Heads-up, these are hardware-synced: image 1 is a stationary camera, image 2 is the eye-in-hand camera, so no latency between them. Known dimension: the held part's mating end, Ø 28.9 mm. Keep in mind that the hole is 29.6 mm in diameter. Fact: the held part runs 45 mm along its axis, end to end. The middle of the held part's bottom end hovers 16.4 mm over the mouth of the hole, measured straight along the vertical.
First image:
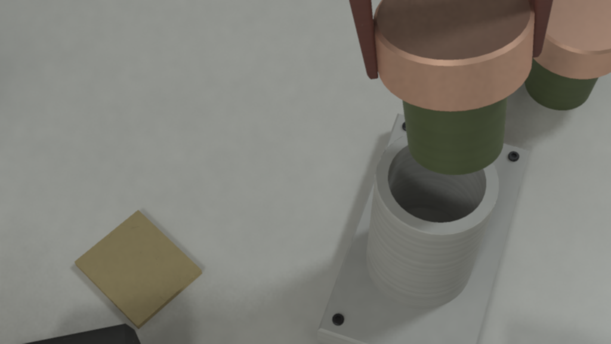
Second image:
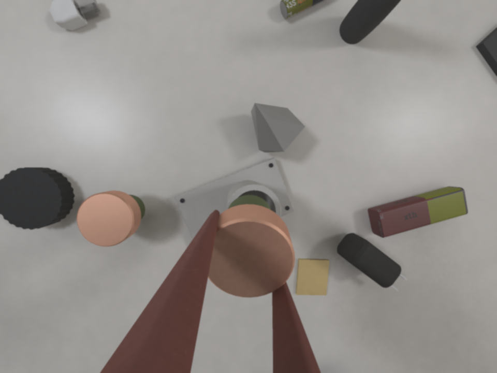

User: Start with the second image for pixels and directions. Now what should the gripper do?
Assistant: Tilt the held part's rear end 5° right and 14° up in the image, pivoting on its tip. Move the held part 4.5 mm right and 0.8 mm down in the image. Then push it straight in.
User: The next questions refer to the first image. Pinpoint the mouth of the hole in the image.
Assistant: x=436, y=179
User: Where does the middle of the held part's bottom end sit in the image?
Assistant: x=455, y=141
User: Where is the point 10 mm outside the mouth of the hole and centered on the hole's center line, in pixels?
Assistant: x=440, y=161
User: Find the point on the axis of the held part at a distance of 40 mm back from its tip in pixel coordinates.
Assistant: x=452, y=28
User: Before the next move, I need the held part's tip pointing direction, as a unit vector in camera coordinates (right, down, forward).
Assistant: [0.13, 0.70, 0.70]
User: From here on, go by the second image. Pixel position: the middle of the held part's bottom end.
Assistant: x=249, y=215
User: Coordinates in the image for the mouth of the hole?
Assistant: x=254, y=212
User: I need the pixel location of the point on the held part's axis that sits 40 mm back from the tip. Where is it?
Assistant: x=248, y=254
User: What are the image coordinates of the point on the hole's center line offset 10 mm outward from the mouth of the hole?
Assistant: x=255, y=215
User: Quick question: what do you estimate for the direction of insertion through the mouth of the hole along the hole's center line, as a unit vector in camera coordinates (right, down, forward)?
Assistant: [-0.08, -0.08, 0.99]
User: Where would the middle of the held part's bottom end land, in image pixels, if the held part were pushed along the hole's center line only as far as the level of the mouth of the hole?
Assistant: x=247, y=211
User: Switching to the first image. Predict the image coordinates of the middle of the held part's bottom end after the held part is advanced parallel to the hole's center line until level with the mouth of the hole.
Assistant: x=448, y=171
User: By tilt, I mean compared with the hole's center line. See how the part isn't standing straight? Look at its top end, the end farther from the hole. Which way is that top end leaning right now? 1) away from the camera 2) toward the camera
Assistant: 1
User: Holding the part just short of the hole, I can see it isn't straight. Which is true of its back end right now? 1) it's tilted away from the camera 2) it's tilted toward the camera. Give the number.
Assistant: 1
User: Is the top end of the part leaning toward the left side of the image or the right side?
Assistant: Left side
